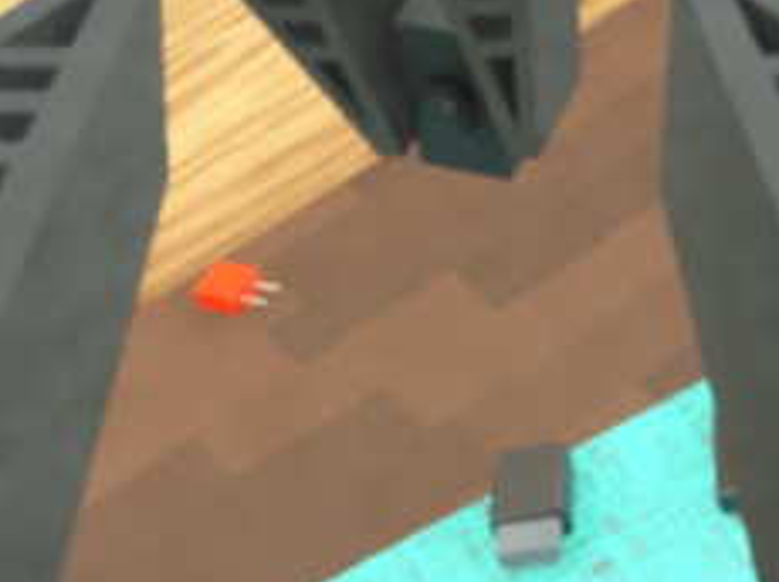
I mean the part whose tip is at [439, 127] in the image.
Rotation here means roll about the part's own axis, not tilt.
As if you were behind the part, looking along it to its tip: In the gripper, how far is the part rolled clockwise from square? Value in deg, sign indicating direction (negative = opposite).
-13
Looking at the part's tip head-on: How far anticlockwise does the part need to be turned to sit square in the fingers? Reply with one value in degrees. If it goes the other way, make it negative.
13
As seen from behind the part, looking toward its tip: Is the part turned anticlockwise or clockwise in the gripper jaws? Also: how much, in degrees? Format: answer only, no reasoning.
13° anticlockwise
